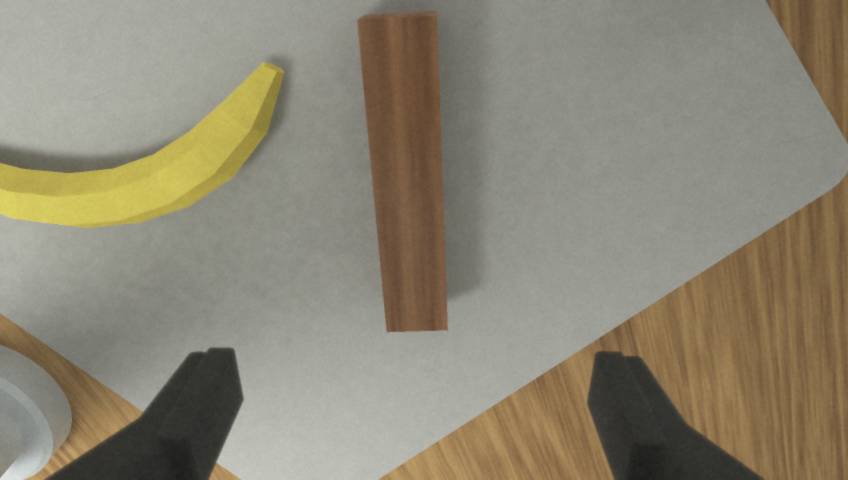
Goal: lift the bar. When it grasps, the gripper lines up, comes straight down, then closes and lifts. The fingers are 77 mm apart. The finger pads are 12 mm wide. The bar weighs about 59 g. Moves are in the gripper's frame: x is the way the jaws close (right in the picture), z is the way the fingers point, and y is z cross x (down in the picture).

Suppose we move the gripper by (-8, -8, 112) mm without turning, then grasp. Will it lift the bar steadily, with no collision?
No.
